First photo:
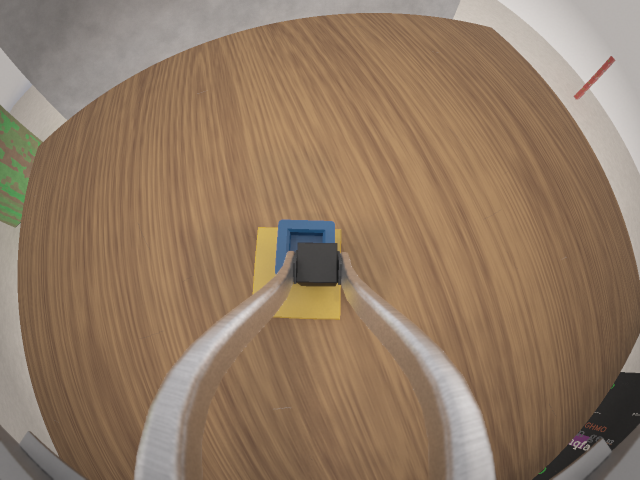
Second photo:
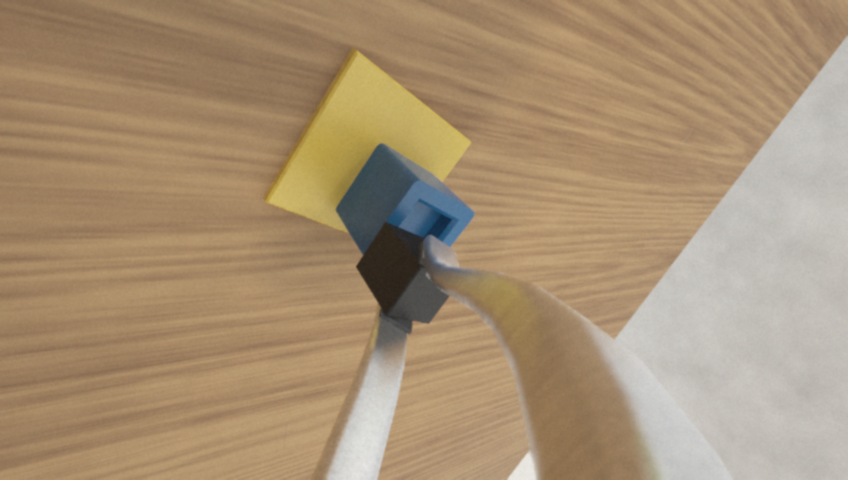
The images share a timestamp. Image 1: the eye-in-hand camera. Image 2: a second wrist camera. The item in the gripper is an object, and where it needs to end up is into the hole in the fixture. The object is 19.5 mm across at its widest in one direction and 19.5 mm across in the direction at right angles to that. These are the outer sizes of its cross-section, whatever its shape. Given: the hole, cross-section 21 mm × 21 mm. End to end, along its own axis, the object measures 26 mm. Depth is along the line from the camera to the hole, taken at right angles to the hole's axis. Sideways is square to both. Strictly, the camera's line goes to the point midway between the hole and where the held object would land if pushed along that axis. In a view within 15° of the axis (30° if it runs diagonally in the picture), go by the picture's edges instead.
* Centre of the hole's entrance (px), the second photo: [422, 234]
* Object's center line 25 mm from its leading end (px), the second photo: [423, 294]
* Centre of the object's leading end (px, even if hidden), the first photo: [318, 269]
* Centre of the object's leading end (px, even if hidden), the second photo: [390, 251]
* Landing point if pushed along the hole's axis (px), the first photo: [318, 271]
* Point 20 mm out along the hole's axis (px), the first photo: [303, 239]
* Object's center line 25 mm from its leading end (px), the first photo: [317, 262]
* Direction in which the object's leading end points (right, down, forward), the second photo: [-0.48, -0.54, 0.69]
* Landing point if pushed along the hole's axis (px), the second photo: [383, 240]
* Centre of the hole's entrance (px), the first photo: [305, 247]
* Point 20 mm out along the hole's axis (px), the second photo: [448, 264]
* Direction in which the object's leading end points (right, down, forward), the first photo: [0.00, 0.25, 0.97]
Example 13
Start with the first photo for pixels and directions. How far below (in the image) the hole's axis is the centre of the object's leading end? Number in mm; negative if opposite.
14.6
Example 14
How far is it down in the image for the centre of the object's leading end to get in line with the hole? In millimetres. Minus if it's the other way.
-14.6
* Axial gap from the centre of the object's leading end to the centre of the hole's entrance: 6.9 mm
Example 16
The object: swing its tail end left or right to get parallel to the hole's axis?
Right
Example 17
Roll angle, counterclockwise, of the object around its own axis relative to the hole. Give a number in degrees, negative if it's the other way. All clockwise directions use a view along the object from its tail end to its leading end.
1
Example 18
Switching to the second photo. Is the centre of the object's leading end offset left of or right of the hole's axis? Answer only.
Left
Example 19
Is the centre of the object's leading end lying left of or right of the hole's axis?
Left
